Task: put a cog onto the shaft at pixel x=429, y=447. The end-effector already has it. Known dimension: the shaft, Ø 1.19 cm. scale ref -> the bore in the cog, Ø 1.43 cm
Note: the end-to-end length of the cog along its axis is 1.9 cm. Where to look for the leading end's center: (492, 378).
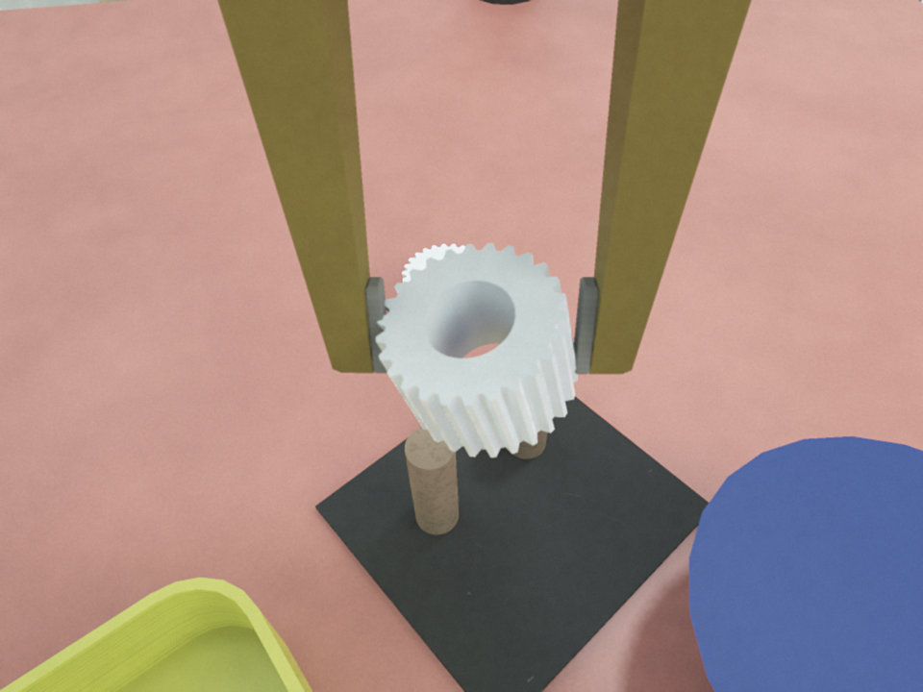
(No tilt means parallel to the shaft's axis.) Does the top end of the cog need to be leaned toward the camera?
No
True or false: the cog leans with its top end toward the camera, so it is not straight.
True
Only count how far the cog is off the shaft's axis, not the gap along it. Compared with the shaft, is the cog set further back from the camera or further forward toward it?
Further forward
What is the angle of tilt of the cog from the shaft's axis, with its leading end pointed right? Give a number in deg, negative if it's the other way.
12.2
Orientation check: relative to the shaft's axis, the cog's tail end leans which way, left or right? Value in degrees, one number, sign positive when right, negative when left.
-12.2
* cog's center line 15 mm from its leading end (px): (474, 331)
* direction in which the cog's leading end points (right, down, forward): [0.23, 0.53, 0.82]
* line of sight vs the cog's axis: 31.5°
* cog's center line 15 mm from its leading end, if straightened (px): (493, 320)
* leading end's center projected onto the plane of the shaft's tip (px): (489, 489)
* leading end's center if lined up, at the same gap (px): (417, 331)
